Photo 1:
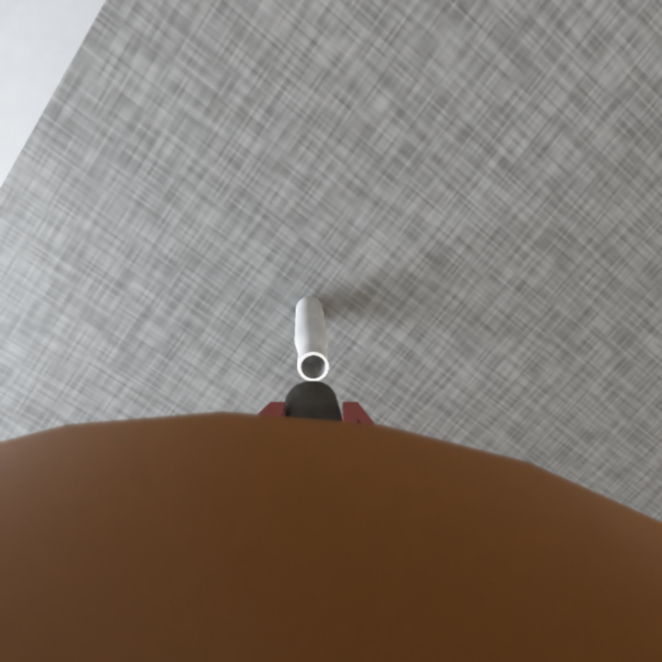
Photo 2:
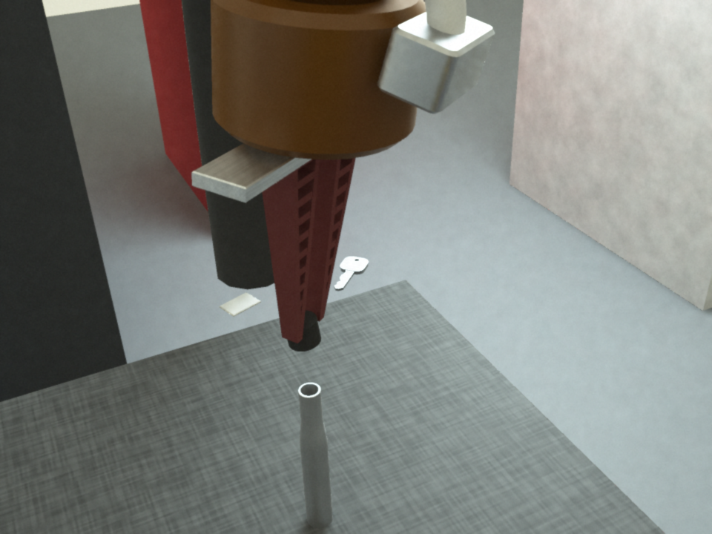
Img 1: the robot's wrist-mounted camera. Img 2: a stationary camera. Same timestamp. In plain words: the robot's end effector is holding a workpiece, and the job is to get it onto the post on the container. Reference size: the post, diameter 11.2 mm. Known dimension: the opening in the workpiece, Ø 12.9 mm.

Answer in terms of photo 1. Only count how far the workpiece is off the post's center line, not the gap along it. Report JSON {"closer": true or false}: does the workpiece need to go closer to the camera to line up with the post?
{"closer": true}
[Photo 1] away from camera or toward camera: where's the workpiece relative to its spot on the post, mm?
away from camera, 1.2 mm
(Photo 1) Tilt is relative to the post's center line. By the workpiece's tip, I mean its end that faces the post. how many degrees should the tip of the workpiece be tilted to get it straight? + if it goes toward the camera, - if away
-6°
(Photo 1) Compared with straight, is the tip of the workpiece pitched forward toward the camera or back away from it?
The tip is pitched forward toward the camera.
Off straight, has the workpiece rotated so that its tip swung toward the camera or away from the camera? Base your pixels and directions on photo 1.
Toward the camera
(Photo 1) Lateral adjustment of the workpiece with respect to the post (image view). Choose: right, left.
Right
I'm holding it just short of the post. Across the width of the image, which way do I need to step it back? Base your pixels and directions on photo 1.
To the right.
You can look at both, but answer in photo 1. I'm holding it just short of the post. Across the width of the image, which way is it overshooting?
To the left.
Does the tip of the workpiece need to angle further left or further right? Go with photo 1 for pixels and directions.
Further right
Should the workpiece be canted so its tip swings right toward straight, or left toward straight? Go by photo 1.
Right
